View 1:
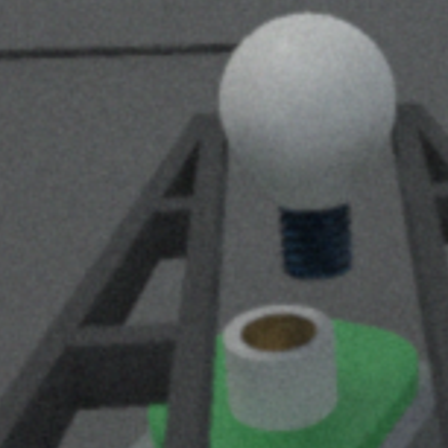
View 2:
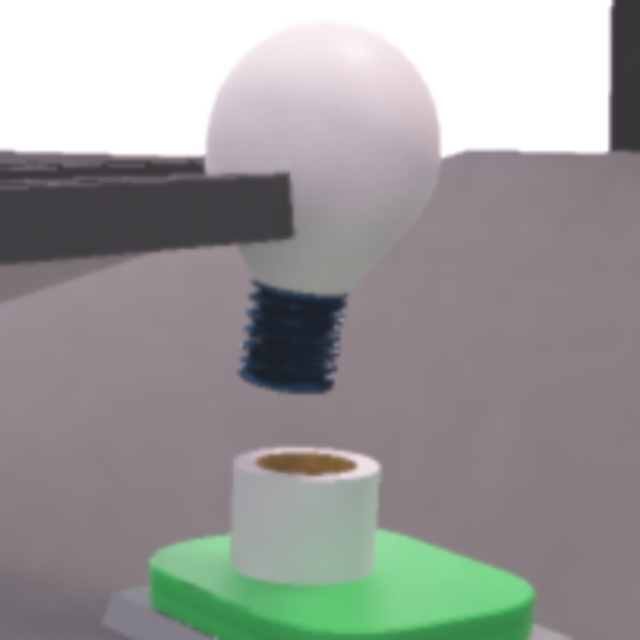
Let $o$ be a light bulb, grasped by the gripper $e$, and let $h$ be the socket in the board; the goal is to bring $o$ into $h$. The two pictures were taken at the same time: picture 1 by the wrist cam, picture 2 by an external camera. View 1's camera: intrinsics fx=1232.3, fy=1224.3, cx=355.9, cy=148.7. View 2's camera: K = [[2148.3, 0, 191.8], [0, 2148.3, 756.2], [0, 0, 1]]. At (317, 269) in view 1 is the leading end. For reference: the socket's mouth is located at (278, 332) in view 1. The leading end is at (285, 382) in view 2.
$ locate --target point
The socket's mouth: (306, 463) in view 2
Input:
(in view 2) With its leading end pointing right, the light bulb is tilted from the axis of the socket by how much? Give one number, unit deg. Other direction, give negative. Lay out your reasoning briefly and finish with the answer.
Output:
Leading end at (285, 382)
30 mm back along its center line: (325, 125)
If it were straight, that would be at (295, 121)
The difference has a component of 30.0 px right
At about 8.75 px/mm, that's 30.0 / 8.75 = 3.4 mm
Its rear end leans asin(3.4 / 30) = 7° that way, so its leading end points left
Answer: -7
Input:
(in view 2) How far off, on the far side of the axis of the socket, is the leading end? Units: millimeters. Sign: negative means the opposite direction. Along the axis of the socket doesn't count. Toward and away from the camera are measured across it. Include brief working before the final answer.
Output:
View 2: leading end at (285, 382), socket at (306, 463)
View 1: leading end at (317, 269), socket at (278, 332)
Let g be the gap along the axis, d the offset away from view 2's camera, and s the offset to the right in view 2
s ≈ -3.0 mm
In view 2 it looks 9.6 mm out along the axis: 0.98 g + 0.22 d = 9.6
In view 1 it looks 7.0 mm across the axis (right is positive): -0.92 d - 0.4 s = 7.0
Solving: g = 11.2 mm, d = -6.3 mm
Answer: -6.3
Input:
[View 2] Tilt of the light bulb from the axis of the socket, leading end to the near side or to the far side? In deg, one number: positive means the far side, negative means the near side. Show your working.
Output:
If it were straight, the light bulb would be seen about 80° from end-on
It's seen about 77° from end-on
Its rear end leans 80 - 77 = 3° to the near side, so its leading end points to the far side
Answer: 3
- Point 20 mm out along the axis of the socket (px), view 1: (271, 222)
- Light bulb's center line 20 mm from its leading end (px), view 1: (310, 149)
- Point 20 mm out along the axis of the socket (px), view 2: (313, 300)
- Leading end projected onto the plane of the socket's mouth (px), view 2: (281, 474)
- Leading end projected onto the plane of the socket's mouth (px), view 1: (321, 329)
